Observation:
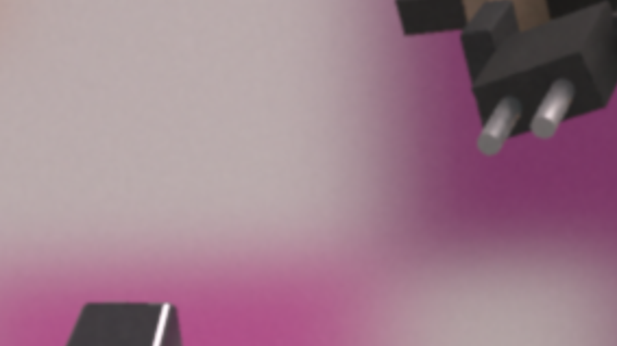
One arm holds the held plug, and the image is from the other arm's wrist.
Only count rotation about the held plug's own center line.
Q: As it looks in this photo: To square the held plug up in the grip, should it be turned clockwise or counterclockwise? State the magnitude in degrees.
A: Clockwise, 13°
